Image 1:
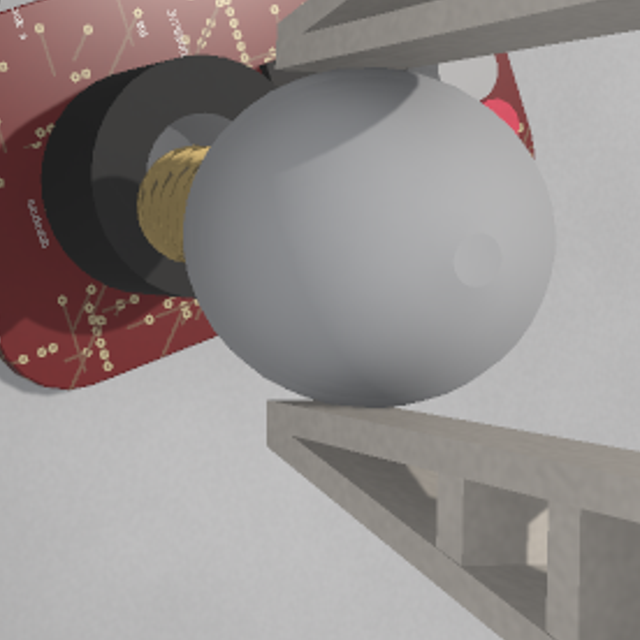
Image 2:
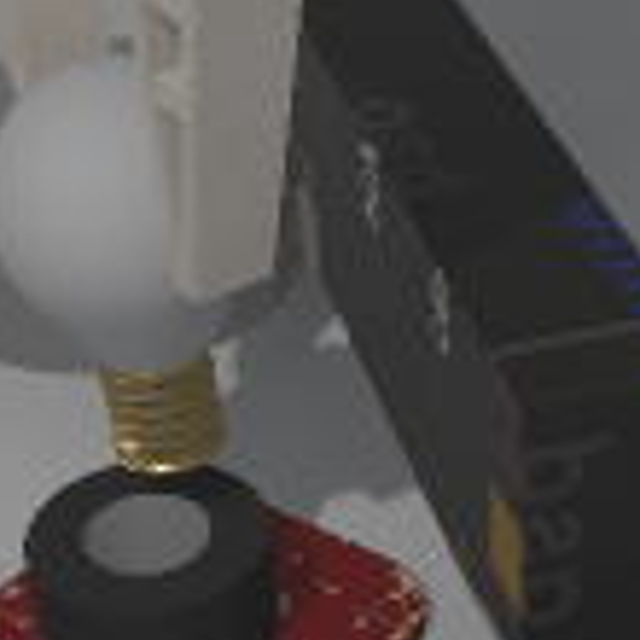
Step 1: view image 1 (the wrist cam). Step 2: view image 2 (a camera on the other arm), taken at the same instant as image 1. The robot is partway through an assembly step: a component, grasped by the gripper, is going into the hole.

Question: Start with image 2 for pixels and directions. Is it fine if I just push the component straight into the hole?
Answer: Not yet. Tilt the component's rear end 2.1° to the right and 6.6° nearer to the camera, pivoting on its leading end. Shift the component 3.9 mm to the left and 5.1 mm nearer to the camera. Then guide it straight in.
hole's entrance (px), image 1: (205, 176)
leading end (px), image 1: (189, 203)
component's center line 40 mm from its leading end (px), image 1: (468, 258)
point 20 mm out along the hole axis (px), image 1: (319, 167)
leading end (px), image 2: (171, 446)
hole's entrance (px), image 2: (147, 533)
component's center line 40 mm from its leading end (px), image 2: (101, 74)
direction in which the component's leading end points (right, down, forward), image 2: [0.11, 0.81, 0.58]
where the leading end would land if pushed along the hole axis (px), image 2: (178, 498)
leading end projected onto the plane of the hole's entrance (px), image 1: (155, 204)
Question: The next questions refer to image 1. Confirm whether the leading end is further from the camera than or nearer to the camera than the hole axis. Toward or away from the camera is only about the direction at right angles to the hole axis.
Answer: nearer
